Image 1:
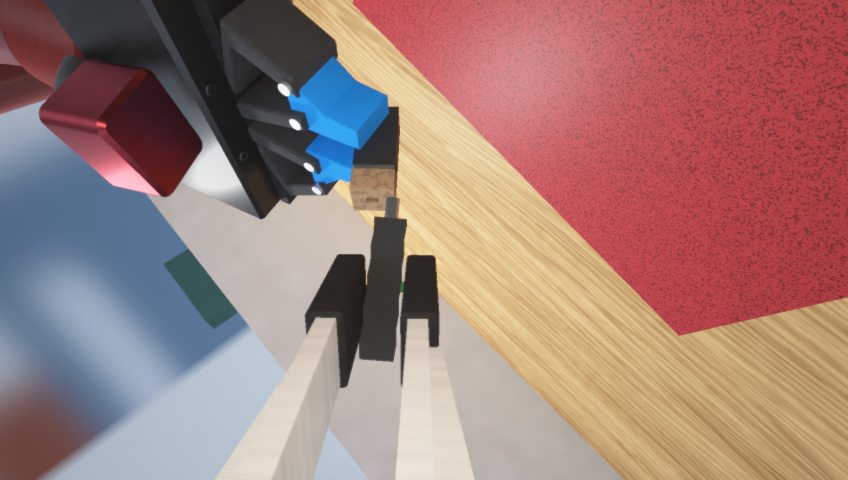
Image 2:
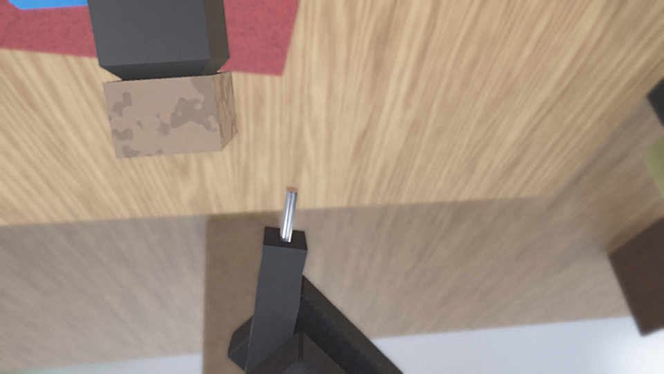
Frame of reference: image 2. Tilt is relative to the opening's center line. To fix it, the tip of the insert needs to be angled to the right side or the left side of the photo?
It needs to be angled to the left side.

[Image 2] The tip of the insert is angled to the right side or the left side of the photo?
It is angled to the right side.

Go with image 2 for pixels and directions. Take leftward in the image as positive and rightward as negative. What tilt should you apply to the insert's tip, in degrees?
13°

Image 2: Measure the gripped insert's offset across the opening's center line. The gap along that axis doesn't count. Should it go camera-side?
Yes.

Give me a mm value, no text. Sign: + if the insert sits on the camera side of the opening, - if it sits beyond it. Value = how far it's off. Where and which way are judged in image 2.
-6.1

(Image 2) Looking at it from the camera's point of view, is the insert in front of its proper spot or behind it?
behind

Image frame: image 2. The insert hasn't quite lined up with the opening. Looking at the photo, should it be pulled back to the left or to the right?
It should be pulled back to the left.

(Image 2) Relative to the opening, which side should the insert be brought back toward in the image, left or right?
Left

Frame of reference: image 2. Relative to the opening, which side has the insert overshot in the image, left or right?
Right
